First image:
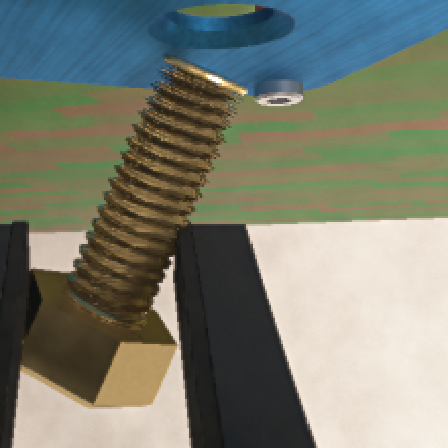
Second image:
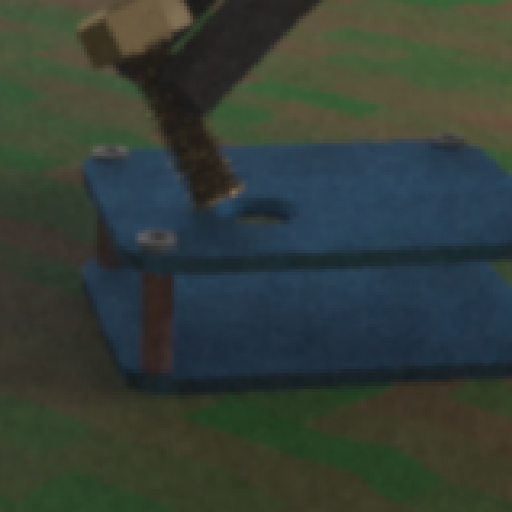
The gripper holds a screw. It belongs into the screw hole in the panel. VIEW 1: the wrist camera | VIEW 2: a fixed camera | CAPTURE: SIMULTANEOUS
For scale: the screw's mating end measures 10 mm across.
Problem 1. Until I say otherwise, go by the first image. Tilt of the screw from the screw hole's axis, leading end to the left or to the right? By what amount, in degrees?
25.4° right
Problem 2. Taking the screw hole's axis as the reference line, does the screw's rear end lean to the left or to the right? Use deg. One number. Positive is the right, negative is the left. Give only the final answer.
-25.4
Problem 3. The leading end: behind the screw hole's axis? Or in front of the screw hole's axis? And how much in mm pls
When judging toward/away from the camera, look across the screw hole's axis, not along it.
7 mm behind
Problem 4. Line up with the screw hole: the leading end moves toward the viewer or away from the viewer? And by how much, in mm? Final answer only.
7 mm toward
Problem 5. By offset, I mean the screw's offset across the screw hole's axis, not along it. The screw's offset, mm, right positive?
-2 mm
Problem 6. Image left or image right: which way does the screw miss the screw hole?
Image left
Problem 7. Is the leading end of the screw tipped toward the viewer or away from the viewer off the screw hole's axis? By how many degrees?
16.7° toward
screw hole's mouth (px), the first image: (220, 28)
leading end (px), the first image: (206, 70)
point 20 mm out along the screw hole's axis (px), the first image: (227, 232)
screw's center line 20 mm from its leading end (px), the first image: (131, 241)
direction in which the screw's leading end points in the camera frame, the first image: [0.39, -0.92, -0.08]
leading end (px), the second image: (219, 200)
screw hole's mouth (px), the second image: (258, 210)
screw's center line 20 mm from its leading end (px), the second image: (164, 88)
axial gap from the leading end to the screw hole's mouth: 2 mm
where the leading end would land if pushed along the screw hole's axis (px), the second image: (219, 214)
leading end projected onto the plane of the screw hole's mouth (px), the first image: (206, 48)
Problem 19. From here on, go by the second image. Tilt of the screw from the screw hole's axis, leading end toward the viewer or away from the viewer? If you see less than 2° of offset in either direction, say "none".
toward
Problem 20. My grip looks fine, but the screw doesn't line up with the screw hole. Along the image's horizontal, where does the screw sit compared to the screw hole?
To the left of it.
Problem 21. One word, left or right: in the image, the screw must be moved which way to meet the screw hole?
right
